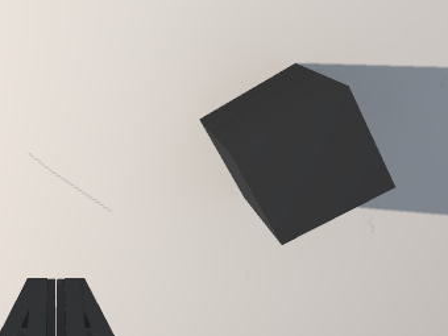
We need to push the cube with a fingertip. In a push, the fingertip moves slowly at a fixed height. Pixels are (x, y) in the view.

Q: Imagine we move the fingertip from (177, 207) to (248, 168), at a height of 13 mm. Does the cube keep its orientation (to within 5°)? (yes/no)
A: yes
